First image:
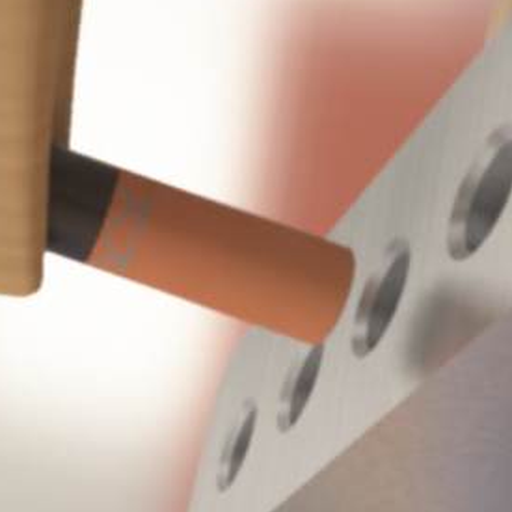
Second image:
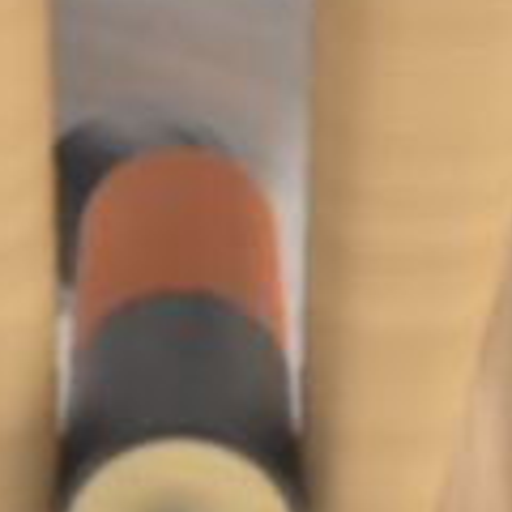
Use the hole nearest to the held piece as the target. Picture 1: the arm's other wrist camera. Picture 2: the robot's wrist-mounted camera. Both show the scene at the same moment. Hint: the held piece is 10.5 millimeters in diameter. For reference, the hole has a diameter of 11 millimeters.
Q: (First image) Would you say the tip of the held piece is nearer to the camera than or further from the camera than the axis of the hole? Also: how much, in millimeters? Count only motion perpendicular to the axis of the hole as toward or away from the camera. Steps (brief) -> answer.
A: The first image: tip at [334, 298], hole at [379, 297]
The second image: tip at [179, 242], hole at [128, 217]
Let g be the gap along the axis, d the offset away from the first image's camera, and s the offset downward in the first image
s ≈ 1.6 mm
In the first image it looks 4.1 mm out along the axis: 0.96 g + 0.29 d = 4.1
In the second image it looks 2.7 mm across the axis (right is positive): -0.76 d + 0.65 s = 2.7
Solving: g = 4.9 mm, d = -2.2 mm
Answer: 2.2 mm nearer
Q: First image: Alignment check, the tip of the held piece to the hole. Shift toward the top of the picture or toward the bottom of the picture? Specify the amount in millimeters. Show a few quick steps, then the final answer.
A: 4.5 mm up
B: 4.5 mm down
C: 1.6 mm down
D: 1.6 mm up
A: Tip at [334, 298], hole at [379, 297]
Gap along the axis ≈ 5.0 mm
Pushed straight in, it lands at [380, 314]
Its miss has a component of 16.0 px toward the bottom of the picture
Scale that way ≈ 9.9 px/mm
Offset = 16.0 / 9.9 = 1.6 mm
Answer: D
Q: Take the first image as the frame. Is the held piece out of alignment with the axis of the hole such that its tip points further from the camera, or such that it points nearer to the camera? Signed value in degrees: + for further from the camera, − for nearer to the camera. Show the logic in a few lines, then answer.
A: If it were straight, the held piece would be seen about 75° from end-on
It's seen about 75° from end-on
Its tail end leans 75 - 75 = 0°
Answer: 0
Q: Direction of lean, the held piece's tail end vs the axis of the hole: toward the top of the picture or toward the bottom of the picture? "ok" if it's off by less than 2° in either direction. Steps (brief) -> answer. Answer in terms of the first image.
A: Tip at [334, 298]
30 mm back along its center line: [54, 198]
If it were straight, that would be at [54, 198]
The difference has a component of 0.0 px toward the bottom of the picture
At about 10.11 px/mm, that's 0.0 / 10.11 = 0.0 mm
Its tail end leans asin(0.0 / 30) = 0° that way
Answer: ok
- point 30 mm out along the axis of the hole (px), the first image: [104, 199]
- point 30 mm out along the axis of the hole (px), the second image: [119, 399]
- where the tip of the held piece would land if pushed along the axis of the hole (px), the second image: [179, 215]
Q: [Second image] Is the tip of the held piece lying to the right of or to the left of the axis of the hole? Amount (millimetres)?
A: 2.7 mm right
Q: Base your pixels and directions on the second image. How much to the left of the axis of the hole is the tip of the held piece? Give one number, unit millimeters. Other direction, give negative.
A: -2.7
